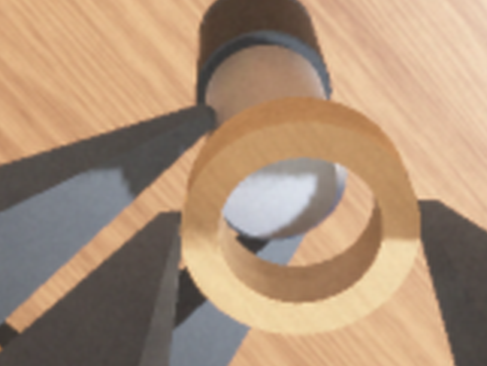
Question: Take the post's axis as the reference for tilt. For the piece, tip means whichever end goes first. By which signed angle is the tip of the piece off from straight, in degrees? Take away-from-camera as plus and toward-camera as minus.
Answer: +3°
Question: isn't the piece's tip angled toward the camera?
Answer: no
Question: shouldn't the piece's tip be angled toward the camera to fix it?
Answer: yes
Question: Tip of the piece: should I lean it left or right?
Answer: Left.
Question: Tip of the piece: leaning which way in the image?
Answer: Right
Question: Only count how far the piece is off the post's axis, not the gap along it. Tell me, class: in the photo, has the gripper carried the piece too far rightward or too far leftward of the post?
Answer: It has carried it too far rightward.
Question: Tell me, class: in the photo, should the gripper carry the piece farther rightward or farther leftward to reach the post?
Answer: It should carry it farther leftward.
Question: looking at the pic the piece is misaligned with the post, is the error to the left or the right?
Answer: to the right
